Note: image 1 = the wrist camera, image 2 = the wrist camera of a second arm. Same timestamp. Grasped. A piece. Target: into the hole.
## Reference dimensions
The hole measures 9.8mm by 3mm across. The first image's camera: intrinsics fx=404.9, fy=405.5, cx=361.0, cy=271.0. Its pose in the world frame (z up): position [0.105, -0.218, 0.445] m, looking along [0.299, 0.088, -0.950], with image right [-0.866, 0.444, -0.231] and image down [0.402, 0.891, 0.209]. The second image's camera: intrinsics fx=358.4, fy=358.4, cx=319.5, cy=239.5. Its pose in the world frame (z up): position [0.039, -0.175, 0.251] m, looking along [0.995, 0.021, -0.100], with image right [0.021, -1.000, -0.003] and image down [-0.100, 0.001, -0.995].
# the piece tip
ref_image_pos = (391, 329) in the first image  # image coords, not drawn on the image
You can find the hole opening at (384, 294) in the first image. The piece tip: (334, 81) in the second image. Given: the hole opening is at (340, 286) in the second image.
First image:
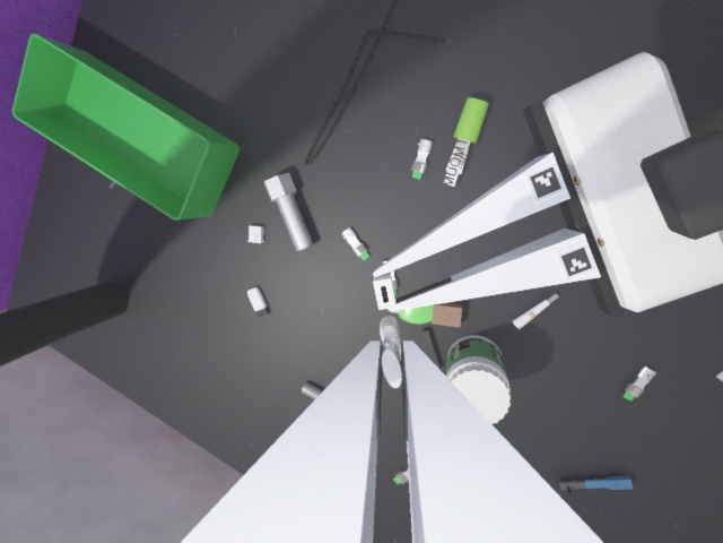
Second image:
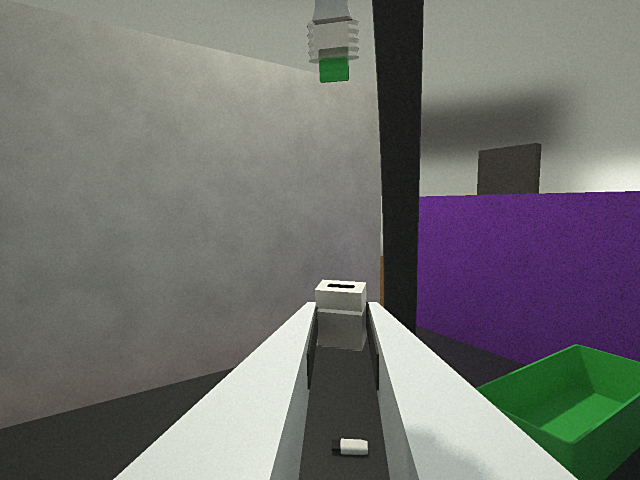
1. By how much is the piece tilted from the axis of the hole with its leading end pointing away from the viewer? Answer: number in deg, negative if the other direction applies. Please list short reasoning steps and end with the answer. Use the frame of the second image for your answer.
If it were straight, the piece would be seen about 99° from end-on
It's seen about 99° from end-on
Its rear end leans 99 - 99 = 0°
Final answer: 0

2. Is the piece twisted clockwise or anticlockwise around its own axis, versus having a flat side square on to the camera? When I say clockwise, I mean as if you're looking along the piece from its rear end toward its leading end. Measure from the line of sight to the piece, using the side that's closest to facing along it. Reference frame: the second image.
clockwise

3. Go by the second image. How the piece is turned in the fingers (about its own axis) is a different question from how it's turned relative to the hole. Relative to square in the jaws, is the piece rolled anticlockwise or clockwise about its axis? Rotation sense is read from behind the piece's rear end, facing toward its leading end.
anticlockwise

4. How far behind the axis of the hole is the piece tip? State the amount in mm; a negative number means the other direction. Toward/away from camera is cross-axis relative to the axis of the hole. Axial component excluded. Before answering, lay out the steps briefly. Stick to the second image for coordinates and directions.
The second image: leading end at (334, 81), hole at (340, 286)
The first image: leading end at (391, 329), hole at (384, 294)
Let g be the gap along the axis, d the offset away from the second image's camera, and s the offset to the right in the second image
s ≈ 0.1 mm
In the second image it looks 62.9 mm out along the axis: 0.92 g + 0.38 d = 62.9
In the first image it looks 3.7 mm across the axis (right is positive): -0.88 d - 0.47 s = 3.7
Solving: g = 70.1 mm, d = -4.3 mm
Final answer: -4.3
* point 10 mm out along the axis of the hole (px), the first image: (384, 298)
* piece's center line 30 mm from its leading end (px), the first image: (391, 357)
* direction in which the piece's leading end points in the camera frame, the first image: [0.07, -0.18, 0.98]
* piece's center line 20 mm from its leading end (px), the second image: (331, 8)
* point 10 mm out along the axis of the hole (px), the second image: (340, 260)
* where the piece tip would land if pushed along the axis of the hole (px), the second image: (341, 290)
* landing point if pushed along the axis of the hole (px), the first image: (391, 291)
